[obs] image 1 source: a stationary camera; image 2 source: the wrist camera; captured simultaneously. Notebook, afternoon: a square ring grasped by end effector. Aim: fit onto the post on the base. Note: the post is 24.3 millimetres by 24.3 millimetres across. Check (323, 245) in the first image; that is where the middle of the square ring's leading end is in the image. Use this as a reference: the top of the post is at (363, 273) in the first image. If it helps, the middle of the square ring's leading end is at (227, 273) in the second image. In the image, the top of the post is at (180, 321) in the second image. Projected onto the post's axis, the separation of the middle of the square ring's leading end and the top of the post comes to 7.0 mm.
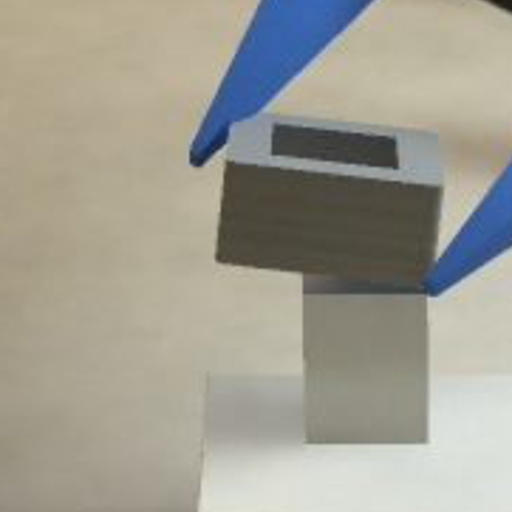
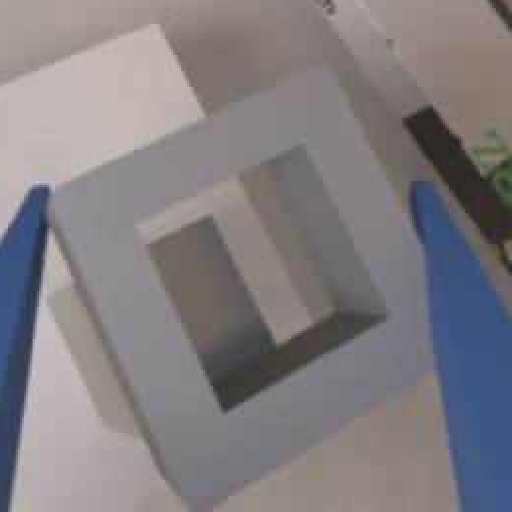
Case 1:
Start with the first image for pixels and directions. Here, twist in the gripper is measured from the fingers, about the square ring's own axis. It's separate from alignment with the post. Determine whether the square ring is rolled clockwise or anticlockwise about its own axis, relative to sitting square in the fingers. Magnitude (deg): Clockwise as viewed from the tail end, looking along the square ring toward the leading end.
Anticlockwise, 25.9 degrees
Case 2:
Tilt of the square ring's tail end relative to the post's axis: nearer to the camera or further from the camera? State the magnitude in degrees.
Further, 1.5 degrees
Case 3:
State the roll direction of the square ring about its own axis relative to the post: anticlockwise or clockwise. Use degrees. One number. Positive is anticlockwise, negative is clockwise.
-1.0
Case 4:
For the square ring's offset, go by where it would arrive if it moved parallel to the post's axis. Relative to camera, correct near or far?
Far
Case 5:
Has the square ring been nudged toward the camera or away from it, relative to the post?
Toward it
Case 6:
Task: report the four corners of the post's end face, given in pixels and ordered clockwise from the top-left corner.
(301, 254), (421, 254), (427, 293), (302, 294)
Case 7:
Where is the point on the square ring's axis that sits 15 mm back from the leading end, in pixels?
(331, 172)
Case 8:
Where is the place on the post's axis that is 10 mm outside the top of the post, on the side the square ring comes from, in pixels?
(362, 225)
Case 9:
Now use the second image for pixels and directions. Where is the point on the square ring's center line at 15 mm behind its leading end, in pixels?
(254, 271)
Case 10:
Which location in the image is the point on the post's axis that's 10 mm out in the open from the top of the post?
(199, 318)
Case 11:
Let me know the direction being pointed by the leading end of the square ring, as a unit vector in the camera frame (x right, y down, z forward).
[-0.20, 0.27, 0.94]
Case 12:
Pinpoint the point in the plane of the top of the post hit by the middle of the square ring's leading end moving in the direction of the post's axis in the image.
(213, 277)
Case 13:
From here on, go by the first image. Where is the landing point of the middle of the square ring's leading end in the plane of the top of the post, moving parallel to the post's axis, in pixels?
(324, 279)
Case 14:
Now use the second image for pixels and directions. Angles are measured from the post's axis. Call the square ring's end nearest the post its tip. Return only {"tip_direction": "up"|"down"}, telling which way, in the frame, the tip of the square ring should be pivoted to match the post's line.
{"tip_direction": "down"}
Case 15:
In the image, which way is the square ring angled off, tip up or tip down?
Tip up
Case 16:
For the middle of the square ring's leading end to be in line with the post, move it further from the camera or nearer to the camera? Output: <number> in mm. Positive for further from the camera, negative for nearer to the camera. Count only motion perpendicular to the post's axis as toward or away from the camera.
-7
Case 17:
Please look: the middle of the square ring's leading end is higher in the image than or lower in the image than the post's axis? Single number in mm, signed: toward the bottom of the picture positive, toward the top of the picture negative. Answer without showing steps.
-5
